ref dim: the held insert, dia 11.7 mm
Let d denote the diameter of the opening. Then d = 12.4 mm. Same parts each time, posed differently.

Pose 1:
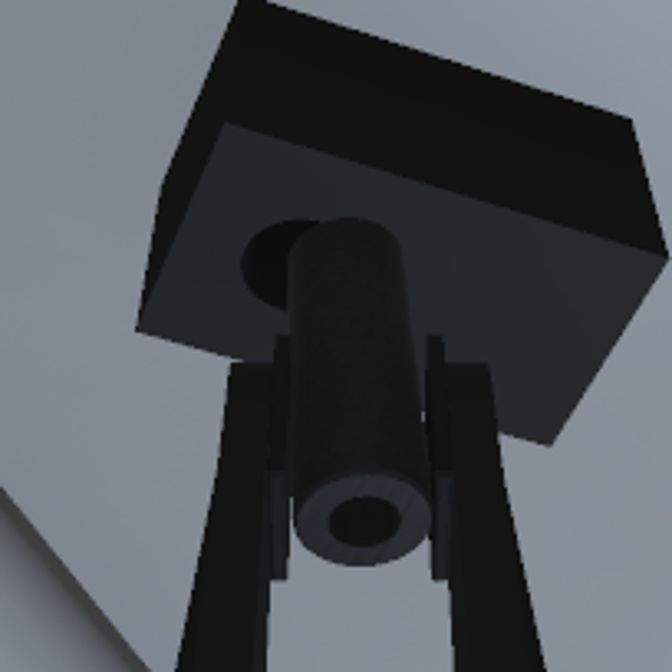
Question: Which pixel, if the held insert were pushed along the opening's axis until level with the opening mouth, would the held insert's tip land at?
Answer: (345, 259)

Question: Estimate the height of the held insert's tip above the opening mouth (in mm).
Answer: 0.5

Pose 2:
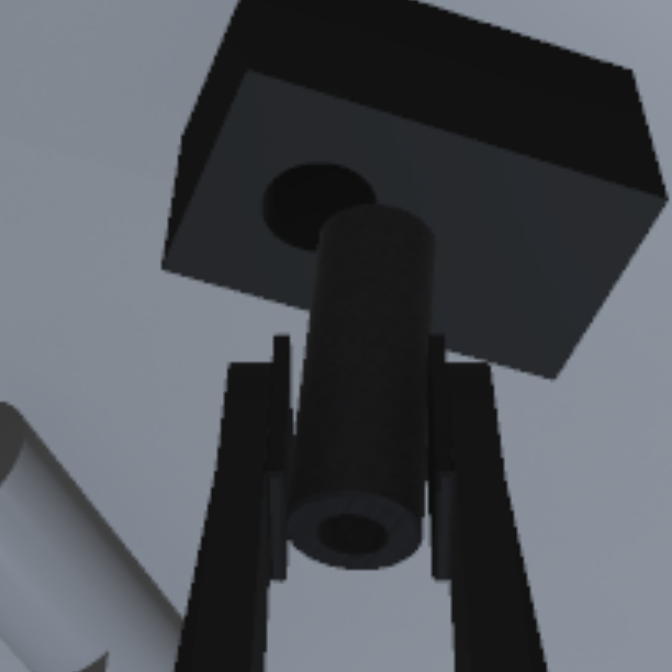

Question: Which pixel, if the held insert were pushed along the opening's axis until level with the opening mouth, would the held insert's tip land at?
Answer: (376, 180)

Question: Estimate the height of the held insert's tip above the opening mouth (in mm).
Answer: 9.4

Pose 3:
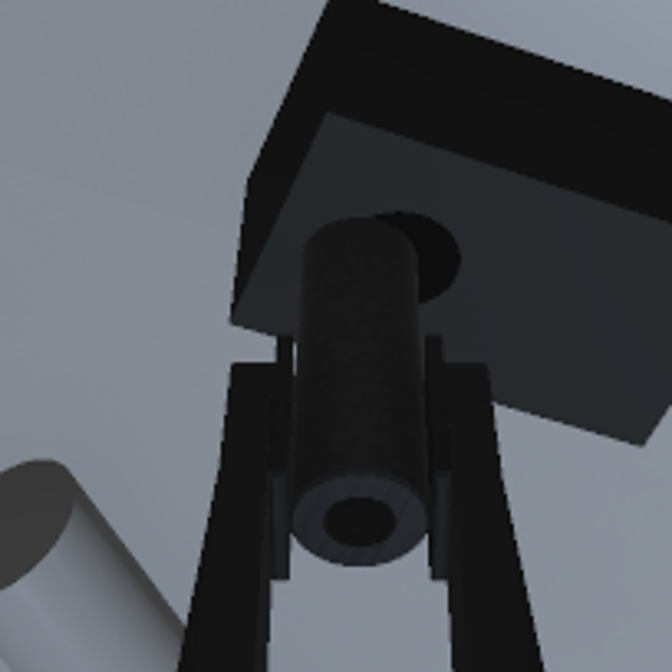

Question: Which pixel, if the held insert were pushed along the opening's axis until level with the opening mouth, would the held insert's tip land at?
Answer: (358, 260)

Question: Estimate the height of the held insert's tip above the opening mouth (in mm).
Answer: 0.3

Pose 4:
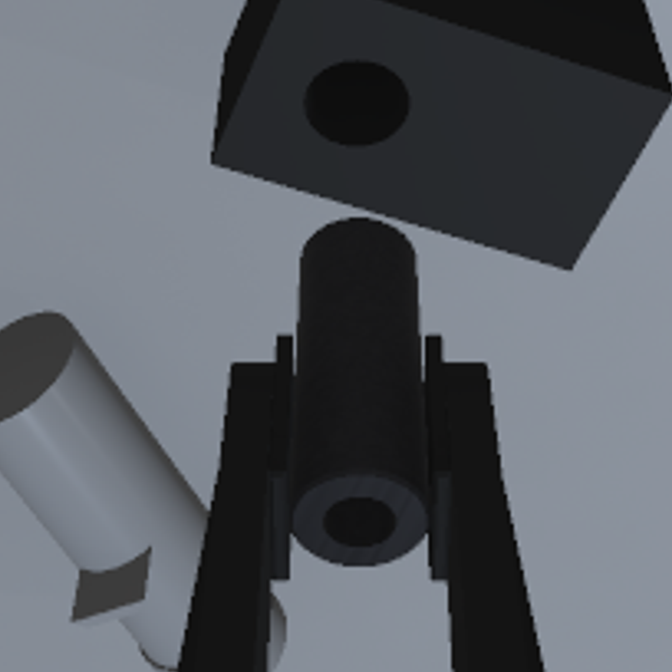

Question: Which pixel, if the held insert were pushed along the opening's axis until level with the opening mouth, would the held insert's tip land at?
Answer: (356, 101)

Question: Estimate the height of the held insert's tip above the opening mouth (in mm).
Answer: 26.5

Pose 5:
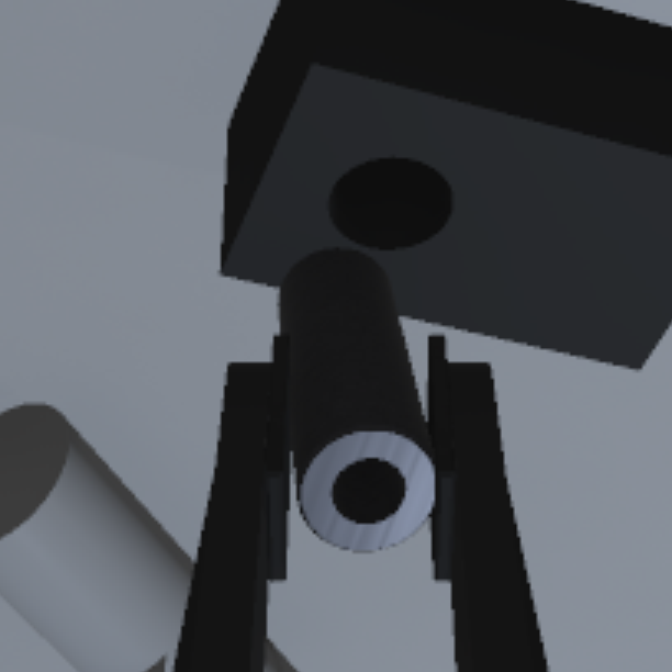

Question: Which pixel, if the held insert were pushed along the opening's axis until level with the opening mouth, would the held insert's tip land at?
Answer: (335, 285)

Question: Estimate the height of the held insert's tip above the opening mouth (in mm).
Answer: 2.0

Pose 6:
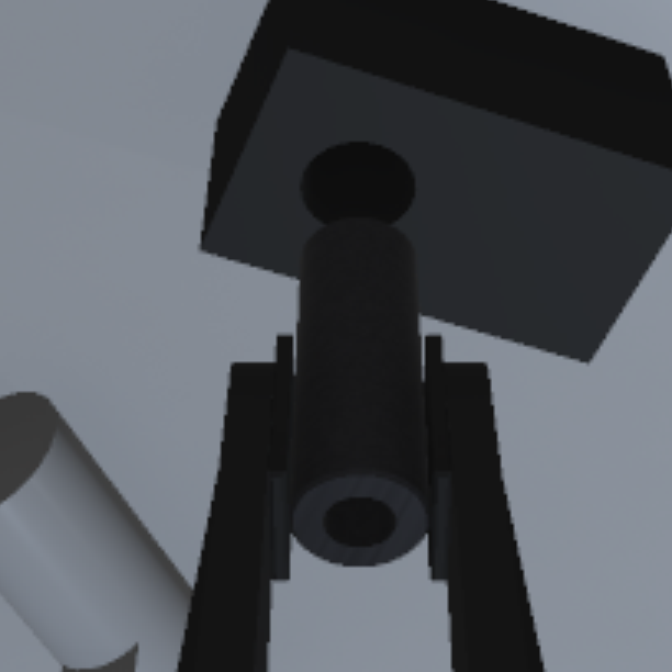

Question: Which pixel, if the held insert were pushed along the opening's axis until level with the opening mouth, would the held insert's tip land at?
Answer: (358, 188)

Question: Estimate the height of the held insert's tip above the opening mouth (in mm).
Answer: 11.4
